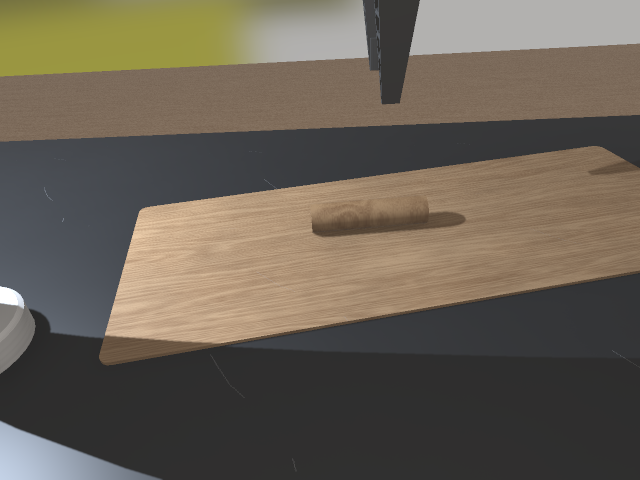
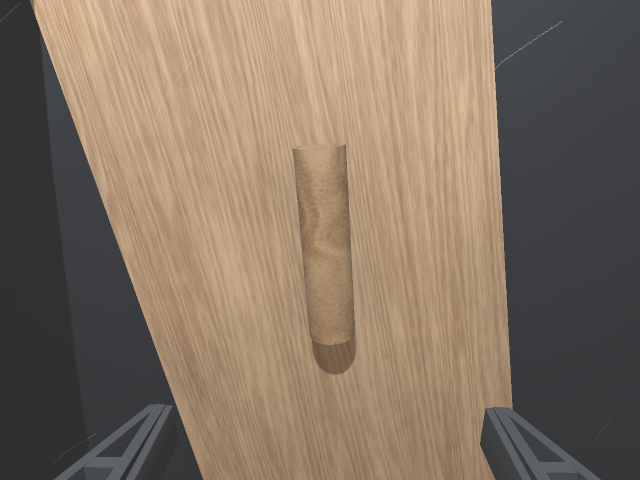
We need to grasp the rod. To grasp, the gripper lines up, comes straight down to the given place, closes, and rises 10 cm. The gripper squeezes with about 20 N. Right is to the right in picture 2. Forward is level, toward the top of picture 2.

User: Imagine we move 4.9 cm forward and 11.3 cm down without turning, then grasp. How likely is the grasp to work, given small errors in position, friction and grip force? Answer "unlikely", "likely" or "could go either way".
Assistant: likely

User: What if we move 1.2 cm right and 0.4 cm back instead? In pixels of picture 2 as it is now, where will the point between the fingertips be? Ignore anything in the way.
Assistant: (371, 438)

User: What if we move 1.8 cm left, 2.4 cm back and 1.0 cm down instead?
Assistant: (269, 464)

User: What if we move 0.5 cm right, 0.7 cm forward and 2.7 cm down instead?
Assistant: (342, 343)

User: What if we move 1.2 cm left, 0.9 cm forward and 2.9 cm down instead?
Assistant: (291, 334)

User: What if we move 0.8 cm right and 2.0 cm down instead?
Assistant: (352, 375)

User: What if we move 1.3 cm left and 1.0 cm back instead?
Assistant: (278, 454)

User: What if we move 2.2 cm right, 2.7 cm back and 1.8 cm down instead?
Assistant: (394, 449)

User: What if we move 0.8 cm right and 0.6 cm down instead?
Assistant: (355, 408)
